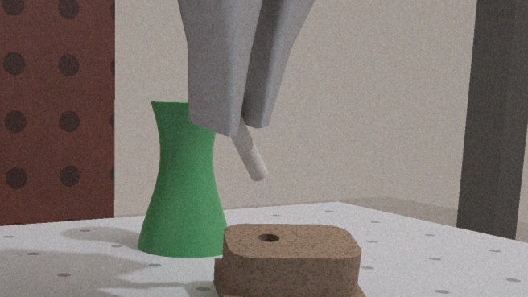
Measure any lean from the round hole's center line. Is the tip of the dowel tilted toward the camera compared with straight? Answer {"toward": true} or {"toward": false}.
{"toward": false}
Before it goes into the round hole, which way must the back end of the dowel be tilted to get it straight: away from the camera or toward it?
The back end must be tilted 19° away from the camera.
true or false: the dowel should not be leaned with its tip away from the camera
true
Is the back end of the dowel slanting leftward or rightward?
It slants leftward.
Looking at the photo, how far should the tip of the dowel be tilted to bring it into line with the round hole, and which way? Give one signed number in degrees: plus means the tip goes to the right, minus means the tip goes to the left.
-25°
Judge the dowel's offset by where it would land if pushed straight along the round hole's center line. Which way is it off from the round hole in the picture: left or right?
Left
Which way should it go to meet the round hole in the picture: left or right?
Right
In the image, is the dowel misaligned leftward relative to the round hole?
Yes
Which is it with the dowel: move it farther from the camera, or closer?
Move it closer to the camera, 4 mm.
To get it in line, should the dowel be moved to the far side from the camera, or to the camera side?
To the camera side, 4 mm.
